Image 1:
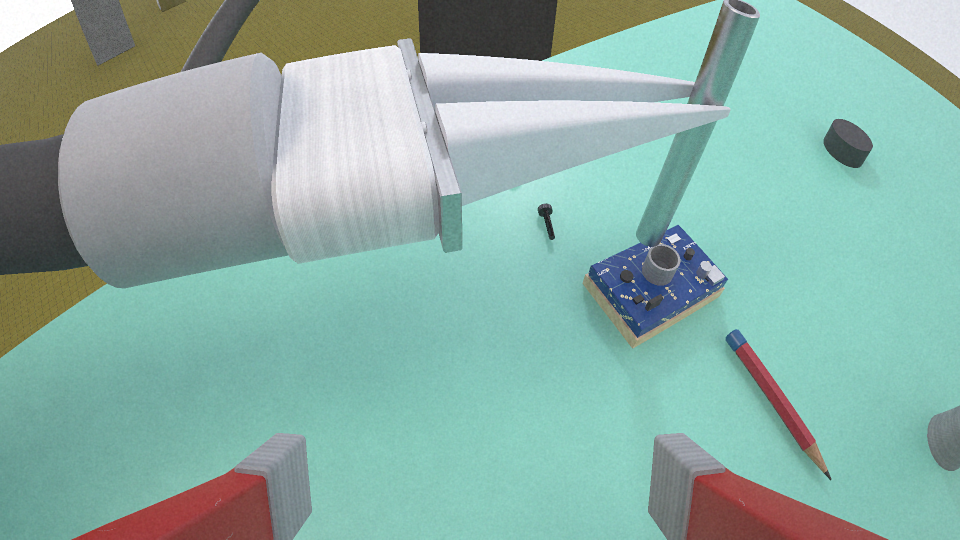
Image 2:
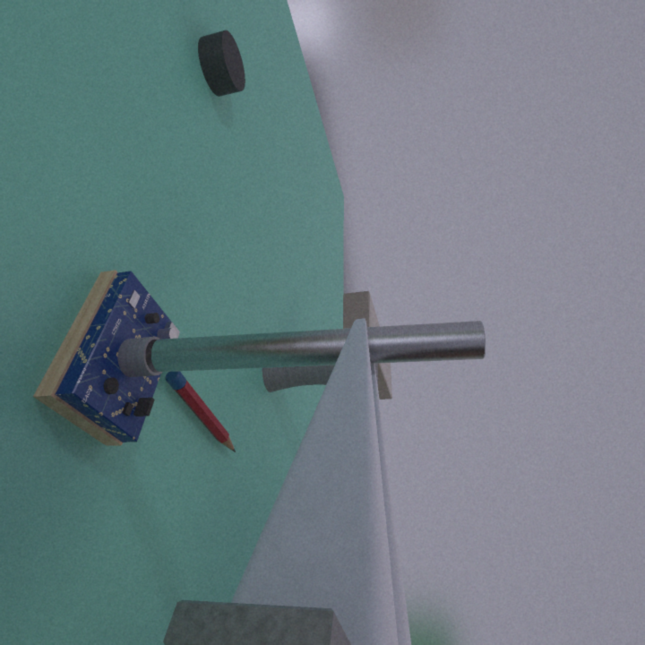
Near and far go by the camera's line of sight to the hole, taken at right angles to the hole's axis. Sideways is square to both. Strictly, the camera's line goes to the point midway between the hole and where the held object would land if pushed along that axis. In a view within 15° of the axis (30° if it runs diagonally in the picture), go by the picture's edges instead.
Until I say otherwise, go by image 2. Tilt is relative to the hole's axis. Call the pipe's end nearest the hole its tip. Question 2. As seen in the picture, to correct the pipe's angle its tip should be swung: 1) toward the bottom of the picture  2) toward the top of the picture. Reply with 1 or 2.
1
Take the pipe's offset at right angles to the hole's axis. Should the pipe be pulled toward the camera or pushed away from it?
pushed
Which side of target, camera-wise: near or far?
Near.
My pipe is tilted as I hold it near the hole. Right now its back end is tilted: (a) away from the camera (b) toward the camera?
a
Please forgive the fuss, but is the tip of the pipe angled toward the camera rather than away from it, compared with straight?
Yes
